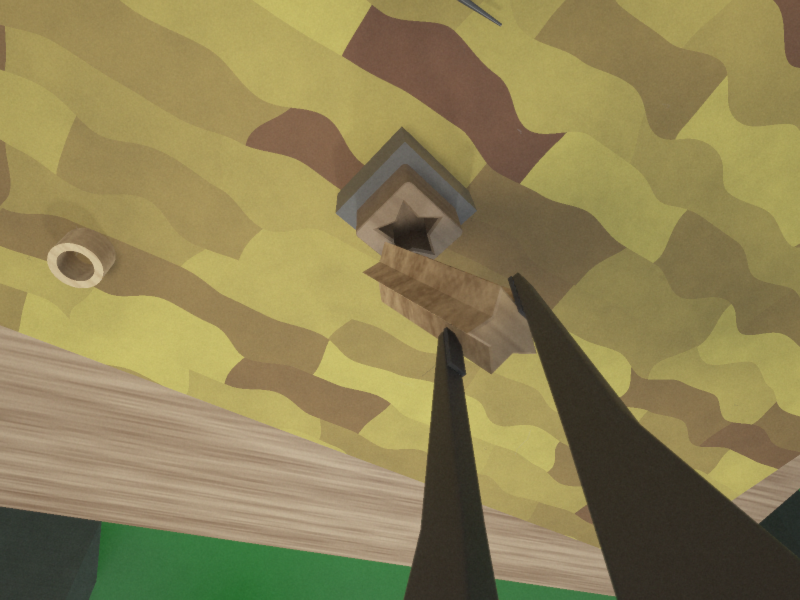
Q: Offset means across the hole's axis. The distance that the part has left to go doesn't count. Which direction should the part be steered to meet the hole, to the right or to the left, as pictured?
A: It should be steered to the right.

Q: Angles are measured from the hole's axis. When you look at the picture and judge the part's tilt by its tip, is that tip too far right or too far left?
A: The tip is too far left.

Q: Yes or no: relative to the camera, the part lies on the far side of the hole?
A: Yes

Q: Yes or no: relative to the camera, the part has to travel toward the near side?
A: Yes

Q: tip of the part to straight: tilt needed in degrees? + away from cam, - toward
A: -16.5°
